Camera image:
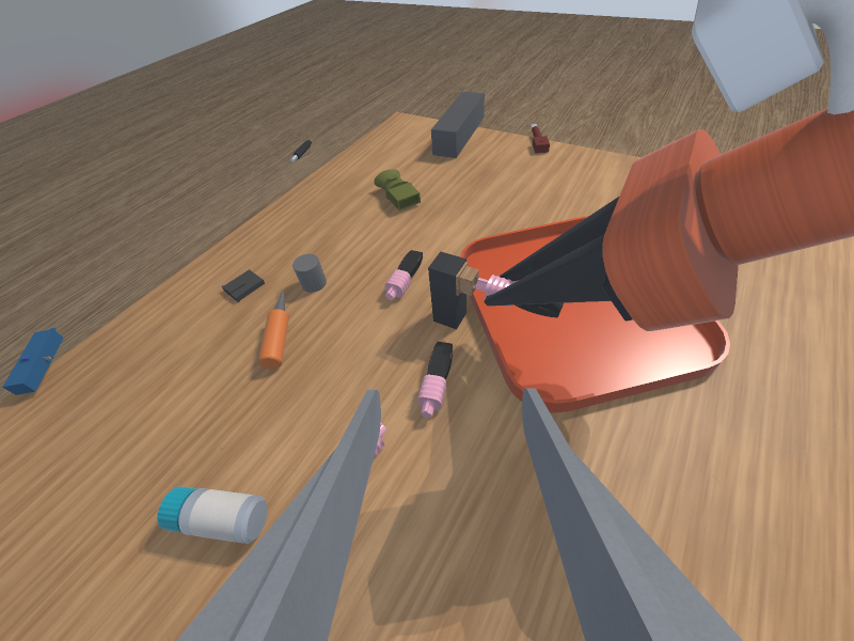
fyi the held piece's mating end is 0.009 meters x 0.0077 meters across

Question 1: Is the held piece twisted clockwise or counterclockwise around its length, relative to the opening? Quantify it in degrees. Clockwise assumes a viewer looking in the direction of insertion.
Hard to tell from this view: probably between 26 degrees clockwise and 13 degrees counterclockwise. A closer look or another angle would help.

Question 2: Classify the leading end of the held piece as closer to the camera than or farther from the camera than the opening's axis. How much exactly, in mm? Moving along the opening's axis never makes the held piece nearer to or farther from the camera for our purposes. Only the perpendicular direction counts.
Unclear from this view: probably between 3 mm closer and 8 mm farther. A closer look or another angle would help.
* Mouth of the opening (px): [475, 282]
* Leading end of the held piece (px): [477, 283]
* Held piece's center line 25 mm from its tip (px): [512, 294]
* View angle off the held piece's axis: 74 degrees
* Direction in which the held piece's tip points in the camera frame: [-0.88, -0.32, 0.36]
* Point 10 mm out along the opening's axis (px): [488, 287]
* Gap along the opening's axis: 2 mm
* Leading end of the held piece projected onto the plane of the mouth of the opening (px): [475, 282]
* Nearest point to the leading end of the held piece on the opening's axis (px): [477, 283]
